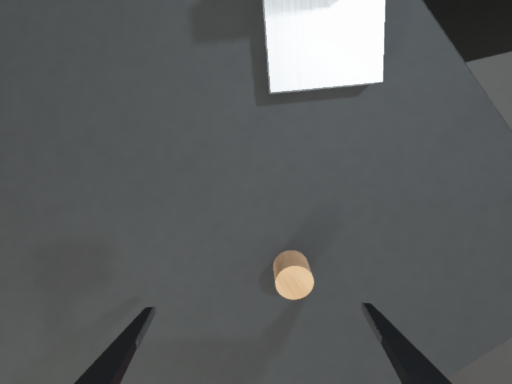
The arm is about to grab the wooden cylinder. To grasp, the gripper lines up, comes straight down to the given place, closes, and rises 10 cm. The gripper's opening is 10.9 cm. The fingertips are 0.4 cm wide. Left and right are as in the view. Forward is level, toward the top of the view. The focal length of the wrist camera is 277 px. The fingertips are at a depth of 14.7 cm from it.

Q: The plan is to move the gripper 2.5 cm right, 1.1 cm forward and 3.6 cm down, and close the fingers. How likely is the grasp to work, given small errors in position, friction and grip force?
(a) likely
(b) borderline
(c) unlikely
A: c

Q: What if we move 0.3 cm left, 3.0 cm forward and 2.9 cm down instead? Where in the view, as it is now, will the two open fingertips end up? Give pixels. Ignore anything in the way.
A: (161, 235) and (342, 231)

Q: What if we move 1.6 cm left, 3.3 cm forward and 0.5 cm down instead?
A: (121, 248) and (333, 244)

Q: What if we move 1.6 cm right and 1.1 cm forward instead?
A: (184, 291) and (394, 287)

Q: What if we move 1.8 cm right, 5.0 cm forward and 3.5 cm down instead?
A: (197, 199) and (378, 195)
